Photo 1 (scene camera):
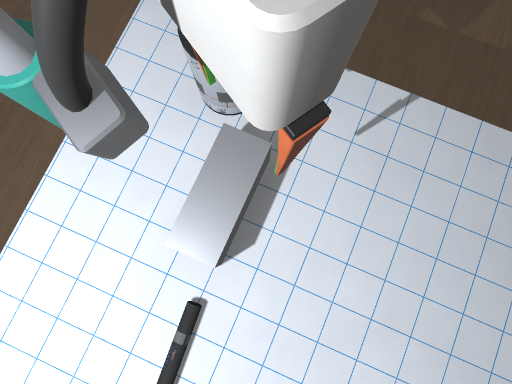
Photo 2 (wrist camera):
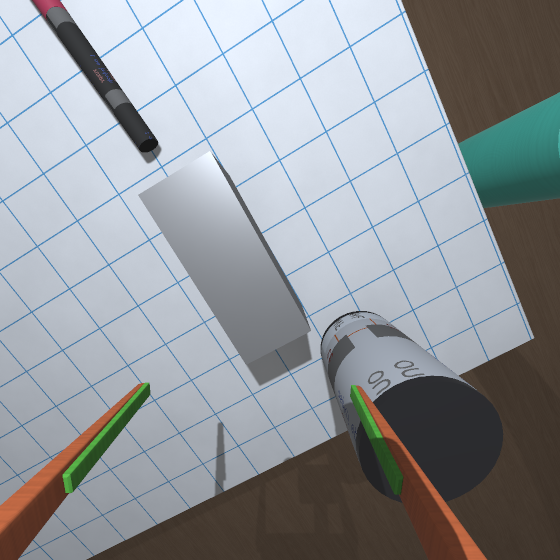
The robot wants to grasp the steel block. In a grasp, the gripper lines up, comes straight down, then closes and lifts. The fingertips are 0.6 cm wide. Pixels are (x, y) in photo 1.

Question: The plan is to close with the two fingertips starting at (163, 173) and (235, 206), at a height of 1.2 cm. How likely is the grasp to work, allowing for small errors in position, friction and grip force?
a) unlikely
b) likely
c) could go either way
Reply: a
